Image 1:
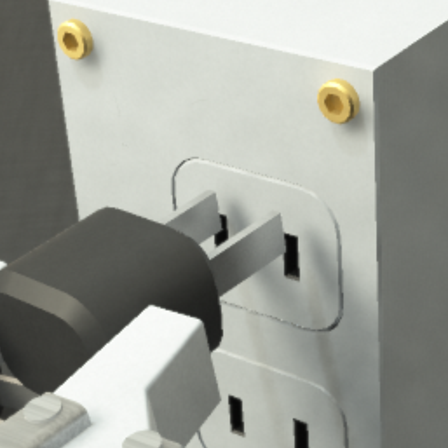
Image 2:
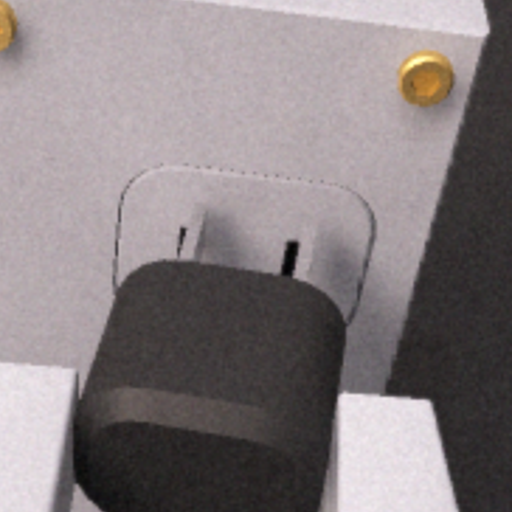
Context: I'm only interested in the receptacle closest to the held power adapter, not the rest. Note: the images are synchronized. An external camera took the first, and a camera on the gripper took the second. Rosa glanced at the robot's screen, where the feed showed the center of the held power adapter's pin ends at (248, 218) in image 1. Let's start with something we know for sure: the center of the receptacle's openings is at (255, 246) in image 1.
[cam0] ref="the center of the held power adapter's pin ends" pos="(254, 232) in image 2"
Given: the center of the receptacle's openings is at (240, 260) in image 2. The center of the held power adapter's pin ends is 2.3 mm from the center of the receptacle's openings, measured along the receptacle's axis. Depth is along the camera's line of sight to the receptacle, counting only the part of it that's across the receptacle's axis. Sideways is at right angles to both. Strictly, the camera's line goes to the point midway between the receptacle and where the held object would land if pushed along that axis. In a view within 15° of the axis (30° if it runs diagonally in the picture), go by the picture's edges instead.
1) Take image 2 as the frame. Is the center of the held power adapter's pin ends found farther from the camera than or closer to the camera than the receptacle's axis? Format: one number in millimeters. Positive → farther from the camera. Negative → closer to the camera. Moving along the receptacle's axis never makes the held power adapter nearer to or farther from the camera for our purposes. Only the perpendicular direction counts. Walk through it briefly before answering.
Image 2: leading end at (254, 232), receptacle at (240, 260)
Image 1: leading end at (248, 218), receptacle at (255, 246)
Let g be the gap along the axis, d the offset away from image 2's camera, and s the offset to the right in image 2
s ≈ 1.4 mm
In image 2 it looks -3.3 mm out along the axis: 0.59 g + 0.81 d - 0.01 s = -3.3
In image 1 it looks -3.8 mm across the axis (down is positive): 0.8 d + 0.6 s = -3.8
Solving: g = 2.4 mm, d = -5.8 mm
Final answer: -5.8
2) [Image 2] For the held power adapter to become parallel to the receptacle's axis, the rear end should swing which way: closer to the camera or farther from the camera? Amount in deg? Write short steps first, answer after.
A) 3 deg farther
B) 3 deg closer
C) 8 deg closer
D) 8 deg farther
If it were straight, the held power adapter would be seen about 35° from end-on
It's seen about 38° from end-on
Its rear end leans 38 - 35 = 3° farther from the camera, so its leading end points closer to the camera
Final answer: B
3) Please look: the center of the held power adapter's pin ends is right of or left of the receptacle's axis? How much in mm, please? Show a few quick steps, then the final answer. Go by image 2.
Leading end at (254, 232), receptacle at (240, 260)
Gap along the axis ≈ 2.3 mm
Pushed straight in, it lands at (254, 220)
Its miss has a component of 11.8 px right
Scale that way ≈ 8.42 px/mm
Offset = 11.8 / 8.42 = 1.4 mm
Final answer: 1.4 mm right
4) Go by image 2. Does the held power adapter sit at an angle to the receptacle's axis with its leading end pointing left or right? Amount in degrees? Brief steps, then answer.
Leading end at (254, 232)
30 mm back along its center line: (209, 413)
If it were straight, that would be at (245, 406)
The difference has a component of 35.8 px left
At about 10.07 px/mm, that's 35.8 / 10.07 = 3.6 mm
Its rear end leans asin(3.6 / 30) = 7° that way, so its leading end points right
Final answer: 7 deg right
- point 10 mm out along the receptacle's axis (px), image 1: (214, 276)
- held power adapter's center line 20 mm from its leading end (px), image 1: (150, 283)
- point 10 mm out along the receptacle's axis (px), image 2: (237, 311)
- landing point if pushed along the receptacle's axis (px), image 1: (257, 212)
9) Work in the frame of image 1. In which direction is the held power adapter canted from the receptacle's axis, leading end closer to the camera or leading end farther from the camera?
closer
